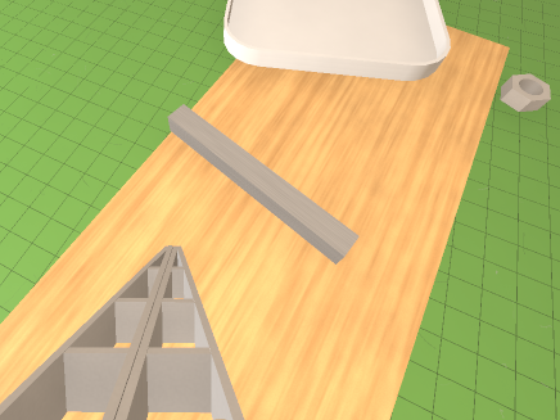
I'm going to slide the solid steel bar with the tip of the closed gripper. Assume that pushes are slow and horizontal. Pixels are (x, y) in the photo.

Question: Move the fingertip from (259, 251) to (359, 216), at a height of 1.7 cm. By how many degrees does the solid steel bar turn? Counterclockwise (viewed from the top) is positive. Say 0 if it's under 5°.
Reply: 18
